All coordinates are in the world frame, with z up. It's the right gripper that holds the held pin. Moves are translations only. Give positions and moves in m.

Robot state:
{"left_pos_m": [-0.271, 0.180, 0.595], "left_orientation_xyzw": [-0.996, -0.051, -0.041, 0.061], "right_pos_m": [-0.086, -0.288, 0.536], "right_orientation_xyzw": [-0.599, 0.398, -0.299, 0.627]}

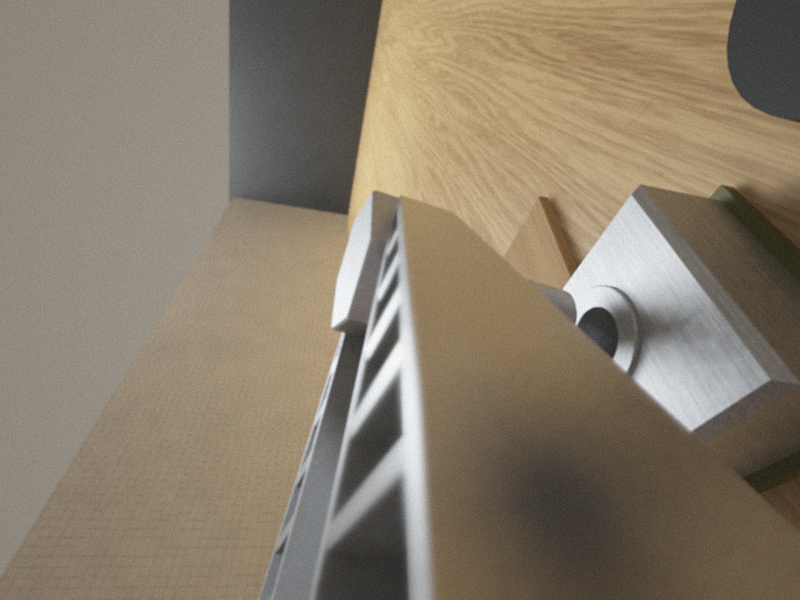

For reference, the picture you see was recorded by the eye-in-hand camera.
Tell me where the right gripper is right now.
[-0.086, -0.288, 0.536]

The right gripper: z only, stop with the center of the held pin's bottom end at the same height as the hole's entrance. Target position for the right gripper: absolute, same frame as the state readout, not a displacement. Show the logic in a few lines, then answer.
Now at [-0.086, -0.288, 0.536]
Move by [0.000, 0.000, -0.007]
x: -0.086 + 0.000 = -0.086
y: -0.288 + 0.000 = -0.288
z: 0.536 - 0.007 = 0.529
Final answer: [-0.086, -0.288, 0.529]
